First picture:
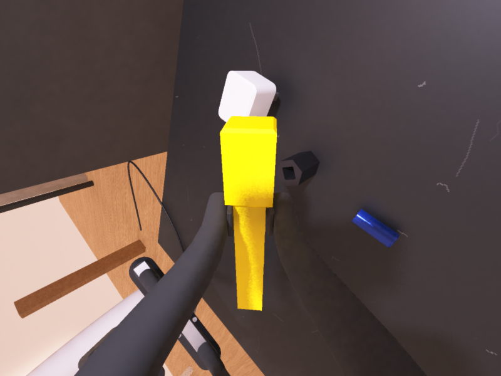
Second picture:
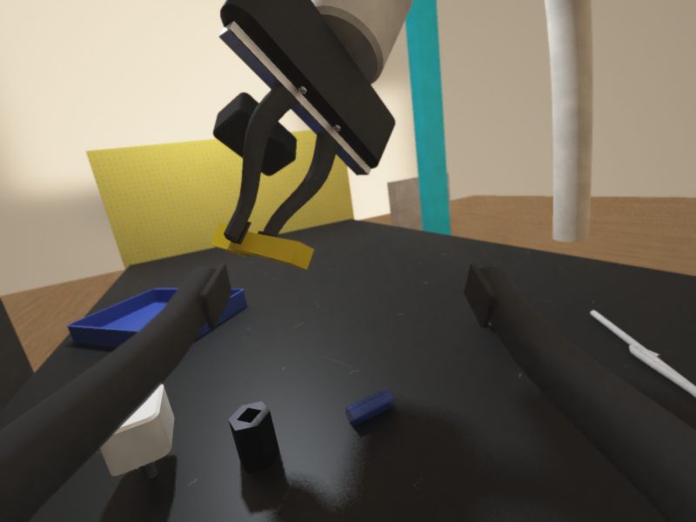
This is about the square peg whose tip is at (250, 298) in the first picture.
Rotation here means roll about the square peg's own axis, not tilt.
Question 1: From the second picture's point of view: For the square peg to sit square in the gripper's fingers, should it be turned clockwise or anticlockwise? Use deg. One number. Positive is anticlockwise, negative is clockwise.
-5
